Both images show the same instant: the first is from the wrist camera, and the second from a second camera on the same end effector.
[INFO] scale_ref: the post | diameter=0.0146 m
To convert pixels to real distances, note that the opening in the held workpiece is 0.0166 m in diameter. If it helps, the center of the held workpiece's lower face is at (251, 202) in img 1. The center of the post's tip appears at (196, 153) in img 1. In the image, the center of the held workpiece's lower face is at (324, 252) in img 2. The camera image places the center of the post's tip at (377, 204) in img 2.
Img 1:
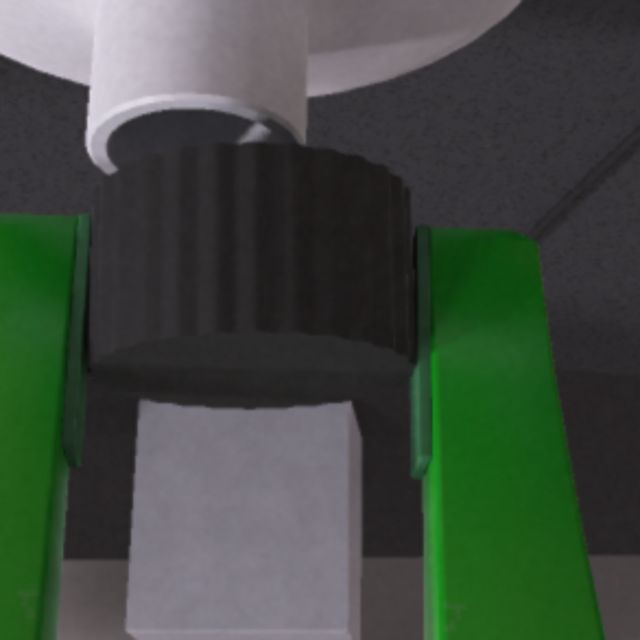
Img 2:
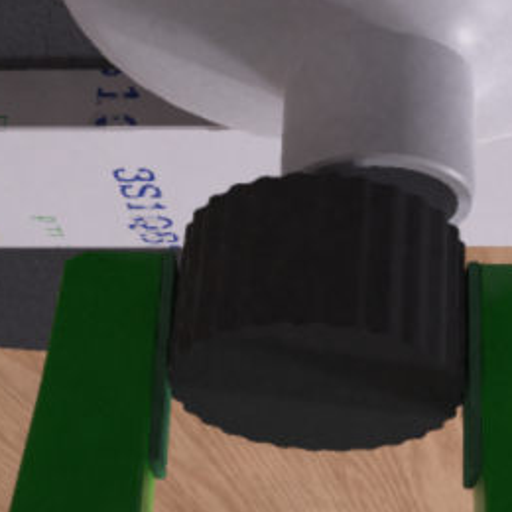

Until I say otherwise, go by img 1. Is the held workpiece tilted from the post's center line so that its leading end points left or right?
Left
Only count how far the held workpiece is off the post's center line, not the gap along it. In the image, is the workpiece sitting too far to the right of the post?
Yes
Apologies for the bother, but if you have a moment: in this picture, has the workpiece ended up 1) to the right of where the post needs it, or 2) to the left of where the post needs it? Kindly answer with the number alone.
1
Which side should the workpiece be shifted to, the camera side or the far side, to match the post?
The far side, 0.7 mm.
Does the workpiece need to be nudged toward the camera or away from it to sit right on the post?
Away from it
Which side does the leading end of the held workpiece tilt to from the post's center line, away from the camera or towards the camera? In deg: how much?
Towards, 6.4 deg
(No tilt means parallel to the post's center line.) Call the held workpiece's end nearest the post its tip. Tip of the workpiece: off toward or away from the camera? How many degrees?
Toward, 6.4°
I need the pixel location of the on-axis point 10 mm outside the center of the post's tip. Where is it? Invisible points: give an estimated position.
(189, 292)
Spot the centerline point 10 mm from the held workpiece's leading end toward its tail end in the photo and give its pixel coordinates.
(252, 351)
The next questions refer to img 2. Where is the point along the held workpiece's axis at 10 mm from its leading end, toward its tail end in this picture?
(316, 374)
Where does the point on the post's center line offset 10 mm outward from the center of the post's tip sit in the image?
(375, 329)
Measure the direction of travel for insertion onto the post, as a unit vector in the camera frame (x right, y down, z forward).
[0.03, -0.93, 0.36]
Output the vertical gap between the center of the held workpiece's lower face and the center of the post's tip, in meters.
0.0037 m
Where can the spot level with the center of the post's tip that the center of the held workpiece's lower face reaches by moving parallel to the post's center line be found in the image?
(326, 206)
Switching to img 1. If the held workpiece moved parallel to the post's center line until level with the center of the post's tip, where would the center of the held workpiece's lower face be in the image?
(253, 151)
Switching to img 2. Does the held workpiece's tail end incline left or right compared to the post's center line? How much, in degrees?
Left, 1.8 deg
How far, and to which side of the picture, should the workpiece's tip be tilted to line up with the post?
1.8° to the left
